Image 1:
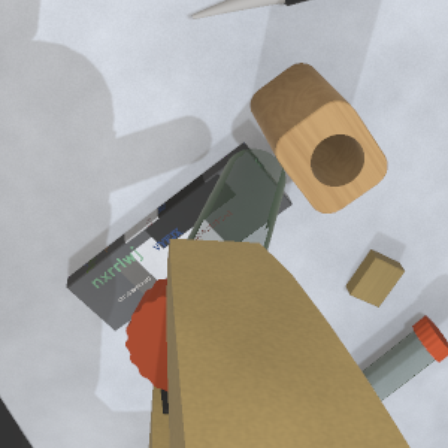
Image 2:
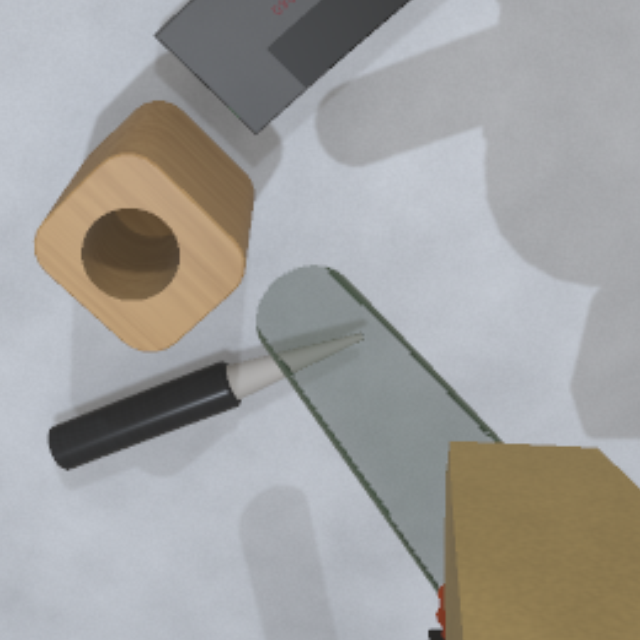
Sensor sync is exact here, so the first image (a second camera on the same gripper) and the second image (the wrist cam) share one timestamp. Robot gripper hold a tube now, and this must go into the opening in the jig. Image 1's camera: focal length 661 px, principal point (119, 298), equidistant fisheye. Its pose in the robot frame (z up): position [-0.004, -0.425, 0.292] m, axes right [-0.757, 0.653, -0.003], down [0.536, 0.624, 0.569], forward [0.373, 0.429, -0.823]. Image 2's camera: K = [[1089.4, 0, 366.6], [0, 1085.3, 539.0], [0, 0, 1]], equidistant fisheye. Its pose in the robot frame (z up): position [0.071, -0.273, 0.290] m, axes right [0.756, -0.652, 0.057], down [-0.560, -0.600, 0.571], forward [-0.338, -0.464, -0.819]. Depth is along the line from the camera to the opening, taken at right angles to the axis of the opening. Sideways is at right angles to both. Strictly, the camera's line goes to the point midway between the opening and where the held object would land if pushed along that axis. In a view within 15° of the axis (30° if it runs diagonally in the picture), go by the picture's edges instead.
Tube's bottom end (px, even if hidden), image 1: (255, 177)
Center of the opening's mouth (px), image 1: (337, 160)
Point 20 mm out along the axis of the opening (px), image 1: (354, 184)
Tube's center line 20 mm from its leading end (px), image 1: (245, 201)
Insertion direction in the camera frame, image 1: [0.00, -0.57, 0.82]
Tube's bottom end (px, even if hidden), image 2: (305, 313)
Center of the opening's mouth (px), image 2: (130, 255)
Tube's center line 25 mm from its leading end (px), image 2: (353, 370)
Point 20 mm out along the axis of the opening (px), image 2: (116, 290)
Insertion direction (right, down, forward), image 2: [-0.06, -0.57, 0.82]
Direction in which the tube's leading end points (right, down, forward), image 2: [-0.37, -0.56, 0.74]
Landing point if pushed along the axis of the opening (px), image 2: (304, 264)
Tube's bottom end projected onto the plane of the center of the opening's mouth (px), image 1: (242, 147)

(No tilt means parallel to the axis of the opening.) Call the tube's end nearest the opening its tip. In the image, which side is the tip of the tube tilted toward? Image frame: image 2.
Left
